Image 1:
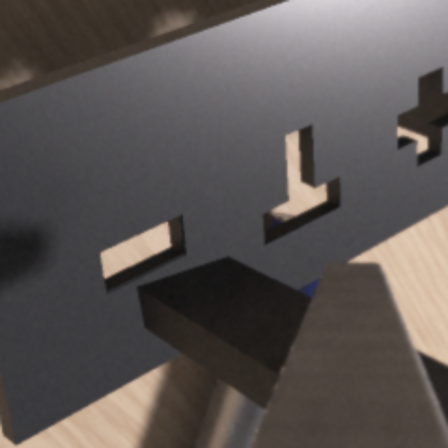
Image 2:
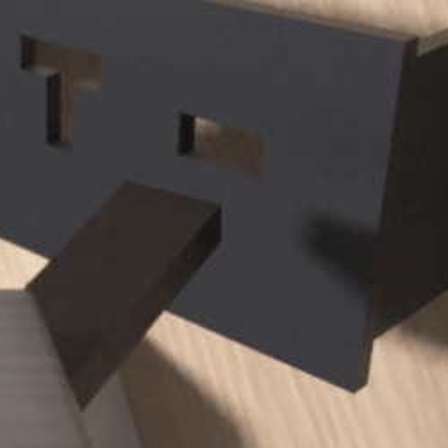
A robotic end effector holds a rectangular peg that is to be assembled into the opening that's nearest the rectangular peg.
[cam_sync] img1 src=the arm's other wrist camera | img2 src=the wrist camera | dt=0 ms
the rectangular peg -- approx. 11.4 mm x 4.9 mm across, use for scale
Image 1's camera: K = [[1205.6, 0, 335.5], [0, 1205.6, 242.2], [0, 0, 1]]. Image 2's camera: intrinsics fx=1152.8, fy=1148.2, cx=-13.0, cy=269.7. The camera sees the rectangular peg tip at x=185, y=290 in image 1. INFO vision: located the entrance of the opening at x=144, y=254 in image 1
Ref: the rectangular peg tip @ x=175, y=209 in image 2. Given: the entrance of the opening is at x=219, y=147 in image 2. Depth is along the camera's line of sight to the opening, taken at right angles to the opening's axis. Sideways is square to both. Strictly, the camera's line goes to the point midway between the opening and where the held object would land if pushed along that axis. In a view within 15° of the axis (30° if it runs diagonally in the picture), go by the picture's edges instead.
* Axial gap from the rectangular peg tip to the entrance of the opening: 1.3 cm
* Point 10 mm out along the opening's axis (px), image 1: x=197, y=284

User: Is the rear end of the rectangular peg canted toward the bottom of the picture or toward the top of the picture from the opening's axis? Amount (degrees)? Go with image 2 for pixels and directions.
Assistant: Down, 16°
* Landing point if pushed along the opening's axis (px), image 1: x=114, y=249
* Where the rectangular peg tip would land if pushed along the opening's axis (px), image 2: x=247, y=175
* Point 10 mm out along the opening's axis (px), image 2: x=165, y=170

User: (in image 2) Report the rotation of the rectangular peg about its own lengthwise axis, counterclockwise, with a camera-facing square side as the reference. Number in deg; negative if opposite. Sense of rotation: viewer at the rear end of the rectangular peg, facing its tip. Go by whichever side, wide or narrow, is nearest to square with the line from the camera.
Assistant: 34

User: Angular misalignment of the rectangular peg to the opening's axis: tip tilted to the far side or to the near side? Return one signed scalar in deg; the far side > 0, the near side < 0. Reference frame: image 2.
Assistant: 2

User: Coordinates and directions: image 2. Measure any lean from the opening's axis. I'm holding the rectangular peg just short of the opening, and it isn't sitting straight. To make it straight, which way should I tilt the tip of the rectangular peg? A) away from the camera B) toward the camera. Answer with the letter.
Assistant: B

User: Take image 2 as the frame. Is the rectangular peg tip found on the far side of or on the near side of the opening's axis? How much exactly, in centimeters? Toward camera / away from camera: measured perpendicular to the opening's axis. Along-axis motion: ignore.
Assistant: Near side, 0.2 cm
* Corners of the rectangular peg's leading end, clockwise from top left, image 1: x=135, y=285, x=227, y=255, x=233, y=295, x=143, y=327

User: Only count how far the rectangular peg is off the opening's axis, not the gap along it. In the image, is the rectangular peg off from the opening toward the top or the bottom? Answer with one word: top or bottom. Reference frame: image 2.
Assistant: bottom

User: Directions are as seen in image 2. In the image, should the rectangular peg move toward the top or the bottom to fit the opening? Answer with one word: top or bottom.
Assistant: top
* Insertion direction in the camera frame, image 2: [0.73, -0.33, 0.60]
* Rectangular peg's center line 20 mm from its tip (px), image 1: x=276, y=343

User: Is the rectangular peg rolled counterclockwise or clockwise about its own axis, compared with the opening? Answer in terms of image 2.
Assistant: Clockwise
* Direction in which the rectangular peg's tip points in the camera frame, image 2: [0.57, -0.56, 0.60]
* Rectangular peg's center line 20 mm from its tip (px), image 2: x=80, y=315
